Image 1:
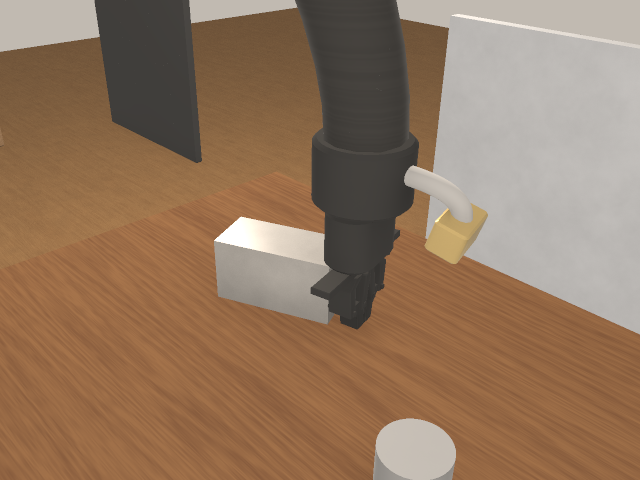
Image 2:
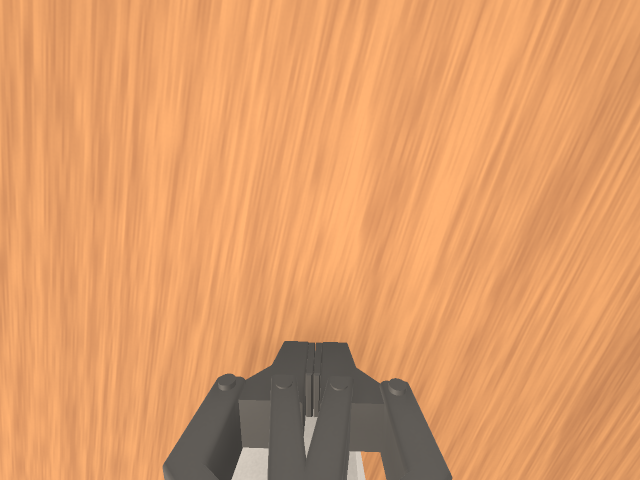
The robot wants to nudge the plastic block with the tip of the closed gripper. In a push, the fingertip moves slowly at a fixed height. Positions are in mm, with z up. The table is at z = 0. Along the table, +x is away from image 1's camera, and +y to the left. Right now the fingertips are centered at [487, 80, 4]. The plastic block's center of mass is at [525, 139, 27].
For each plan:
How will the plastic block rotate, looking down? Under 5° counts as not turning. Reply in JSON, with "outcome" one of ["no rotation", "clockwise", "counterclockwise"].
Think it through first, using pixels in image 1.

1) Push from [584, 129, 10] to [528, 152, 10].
Center of mass: [282, 268]
Path: [297, 250] to [267, 283]
Looking along the push, its line passes 13 mm right of the center of mass.
Pushing on the right turns it counterclockwise.
Answer: {"outcome": "counterclockwise"}
